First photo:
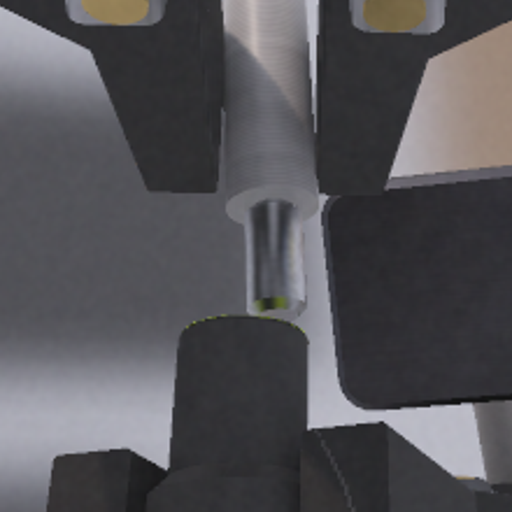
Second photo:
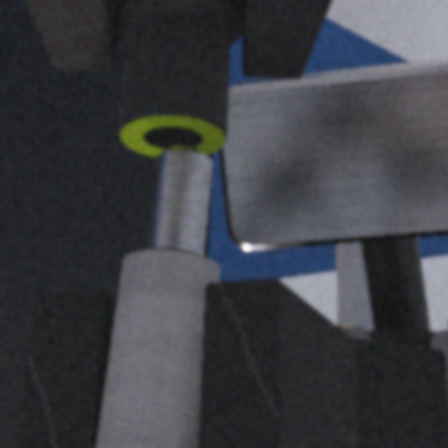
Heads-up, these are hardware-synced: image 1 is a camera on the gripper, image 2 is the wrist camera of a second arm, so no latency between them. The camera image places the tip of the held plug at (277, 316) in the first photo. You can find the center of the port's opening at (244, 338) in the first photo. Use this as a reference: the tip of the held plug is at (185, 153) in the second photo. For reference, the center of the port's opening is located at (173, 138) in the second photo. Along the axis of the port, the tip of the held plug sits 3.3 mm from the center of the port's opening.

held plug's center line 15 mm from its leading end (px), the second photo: (166, 308)
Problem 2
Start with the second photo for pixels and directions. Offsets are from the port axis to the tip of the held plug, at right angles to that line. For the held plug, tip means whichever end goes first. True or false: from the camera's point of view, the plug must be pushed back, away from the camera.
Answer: True
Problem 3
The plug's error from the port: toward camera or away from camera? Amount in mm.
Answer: Toward camera, 4.1 mm.
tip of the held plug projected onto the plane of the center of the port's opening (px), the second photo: (187, 121)
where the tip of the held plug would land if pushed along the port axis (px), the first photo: (276, 351)
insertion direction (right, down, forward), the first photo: [0.03, 0.86, -0.51]
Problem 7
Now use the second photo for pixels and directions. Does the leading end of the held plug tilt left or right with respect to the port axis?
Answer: right
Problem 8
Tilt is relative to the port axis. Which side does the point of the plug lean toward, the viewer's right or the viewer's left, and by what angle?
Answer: The viewer's right, 3°
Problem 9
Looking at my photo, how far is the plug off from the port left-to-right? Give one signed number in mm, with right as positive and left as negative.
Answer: +1.3 mm
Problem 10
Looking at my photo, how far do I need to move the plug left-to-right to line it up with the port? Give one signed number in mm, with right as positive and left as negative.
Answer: -1.3 mm
